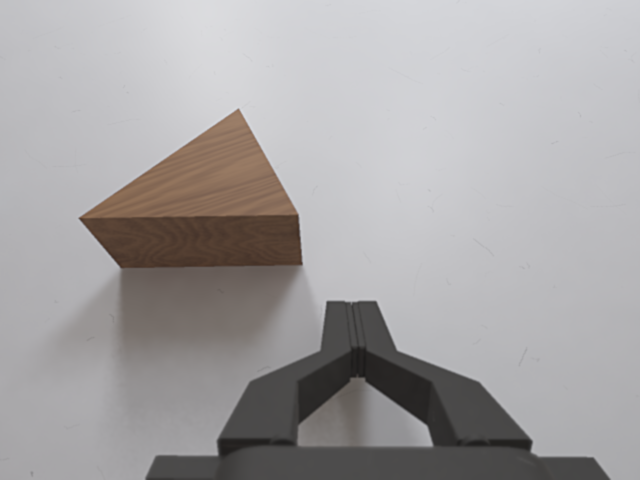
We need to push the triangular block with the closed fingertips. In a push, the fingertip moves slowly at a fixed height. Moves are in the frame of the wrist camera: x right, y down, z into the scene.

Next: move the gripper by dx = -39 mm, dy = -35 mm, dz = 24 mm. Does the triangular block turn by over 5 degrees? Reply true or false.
true

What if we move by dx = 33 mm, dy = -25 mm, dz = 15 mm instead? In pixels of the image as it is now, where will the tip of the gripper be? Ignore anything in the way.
[433, 241]

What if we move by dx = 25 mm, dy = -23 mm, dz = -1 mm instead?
[422, 249]
